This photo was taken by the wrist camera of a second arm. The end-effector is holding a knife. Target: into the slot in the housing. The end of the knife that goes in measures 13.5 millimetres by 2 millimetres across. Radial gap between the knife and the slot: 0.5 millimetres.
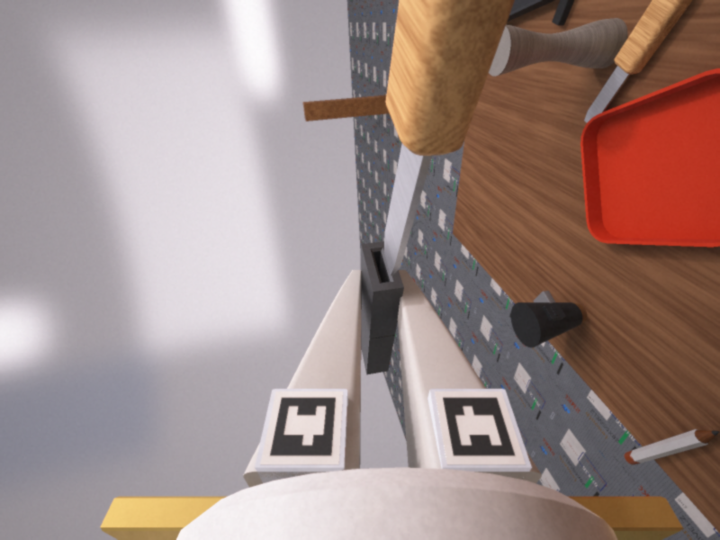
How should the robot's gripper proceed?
Swing the knife's tail end 3.6 degrees to the left and 4.9 degrees away from the viewer, pivoting on its tip. Move the knife 2.5 mm to the left and 3.4 mm away from the viewer. Then push it straight in.
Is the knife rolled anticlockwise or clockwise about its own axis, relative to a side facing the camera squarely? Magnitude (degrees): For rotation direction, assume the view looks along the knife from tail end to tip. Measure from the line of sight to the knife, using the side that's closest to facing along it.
anticlockwise, 23.5 degrees
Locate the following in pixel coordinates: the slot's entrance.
[381, 264]
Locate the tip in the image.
[388, 264]
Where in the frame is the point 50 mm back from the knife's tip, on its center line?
[420, 129]
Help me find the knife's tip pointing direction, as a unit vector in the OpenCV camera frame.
[-0.08, 0.59, 0.80]
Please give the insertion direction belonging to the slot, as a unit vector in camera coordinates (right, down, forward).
[-0.03, 0.66, 0.75]
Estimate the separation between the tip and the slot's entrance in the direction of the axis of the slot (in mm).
4.3 mm
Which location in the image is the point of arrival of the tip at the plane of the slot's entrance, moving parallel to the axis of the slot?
[387, 272]
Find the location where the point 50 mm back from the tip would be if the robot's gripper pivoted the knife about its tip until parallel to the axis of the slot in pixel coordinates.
[407, 117]
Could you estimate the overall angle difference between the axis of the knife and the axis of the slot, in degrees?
6.0 degrees
